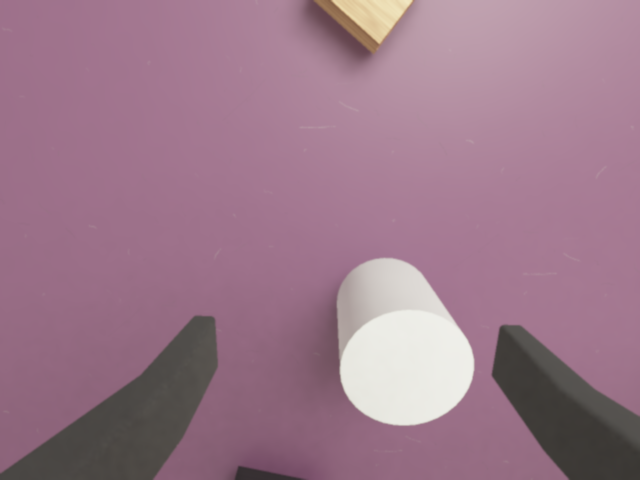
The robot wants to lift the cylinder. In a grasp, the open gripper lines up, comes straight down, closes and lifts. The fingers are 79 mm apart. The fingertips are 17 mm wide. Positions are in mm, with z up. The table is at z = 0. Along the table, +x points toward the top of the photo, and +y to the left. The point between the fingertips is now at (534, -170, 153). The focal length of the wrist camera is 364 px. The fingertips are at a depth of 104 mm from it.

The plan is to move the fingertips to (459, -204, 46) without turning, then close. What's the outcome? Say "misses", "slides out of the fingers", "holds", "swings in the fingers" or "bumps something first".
holds

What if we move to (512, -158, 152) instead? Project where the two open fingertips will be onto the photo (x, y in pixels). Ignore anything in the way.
(186, 404) and (445, 412)

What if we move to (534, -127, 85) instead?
(168, 263) and (337, 268)

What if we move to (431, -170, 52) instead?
(276, 401) and (402, 405)

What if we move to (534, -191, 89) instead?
(305, 267) and (480, 272)

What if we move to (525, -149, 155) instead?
(143, 372) and (420, 381)

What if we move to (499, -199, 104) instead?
(322, 353) and (504, 359)
